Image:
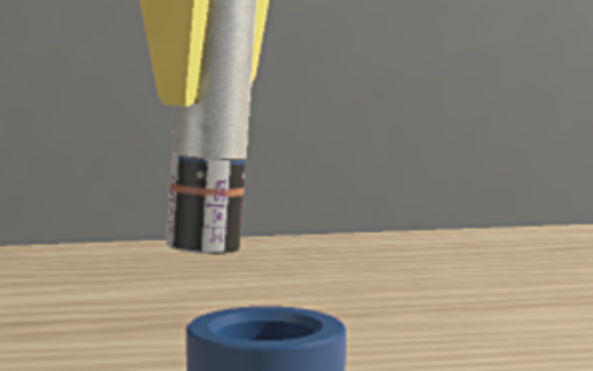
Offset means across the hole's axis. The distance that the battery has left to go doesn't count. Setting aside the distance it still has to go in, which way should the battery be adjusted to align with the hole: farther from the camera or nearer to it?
Nearer
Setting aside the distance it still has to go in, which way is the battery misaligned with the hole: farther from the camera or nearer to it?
Farther
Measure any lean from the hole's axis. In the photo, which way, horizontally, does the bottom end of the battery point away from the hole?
Left
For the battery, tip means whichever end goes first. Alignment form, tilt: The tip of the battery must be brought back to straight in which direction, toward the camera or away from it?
The tip must be brought back 6° away from the camera.
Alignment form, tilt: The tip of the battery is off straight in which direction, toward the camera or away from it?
The tip is off straight by 6° toward the camera.
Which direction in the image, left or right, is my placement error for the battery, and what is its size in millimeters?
Left, 8.7 mm
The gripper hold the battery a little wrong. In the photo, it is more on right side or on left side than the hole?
Left side
